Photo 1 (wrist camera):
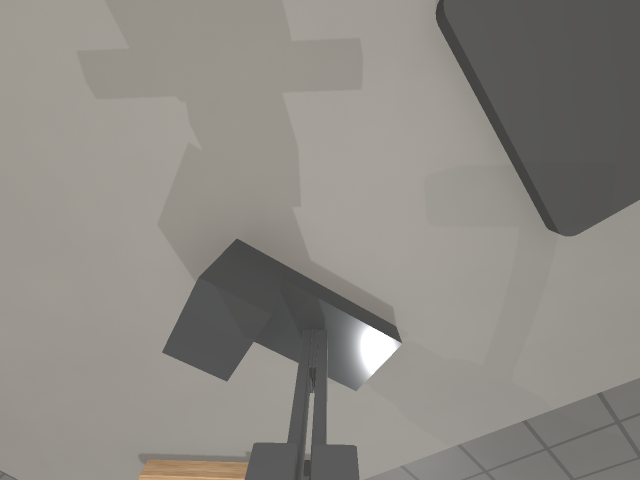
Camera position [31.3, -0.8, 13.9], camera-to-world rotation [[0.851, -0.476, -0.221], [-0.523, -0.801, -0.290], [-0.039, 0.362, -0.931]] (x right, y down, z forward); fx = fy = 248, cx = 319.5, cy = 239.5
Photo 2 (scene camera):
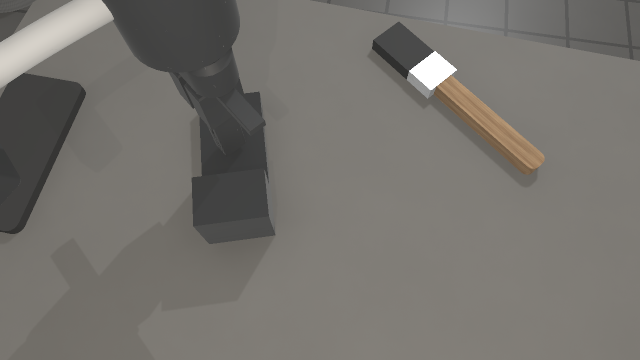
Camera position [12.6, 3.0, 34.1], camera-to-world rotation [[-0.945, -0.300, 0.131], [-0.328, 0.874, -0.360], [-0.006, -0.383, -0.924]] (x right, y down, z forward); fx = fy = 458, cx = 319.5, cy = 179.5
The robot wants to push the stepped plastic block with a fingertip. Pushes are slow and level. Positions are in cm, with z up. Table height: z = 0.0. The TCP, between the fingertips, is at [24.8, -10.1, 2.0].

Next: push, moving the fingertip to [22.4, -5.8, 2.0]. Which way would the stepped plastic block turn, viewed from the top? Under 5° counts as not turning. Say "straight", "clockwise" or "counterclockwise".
straight
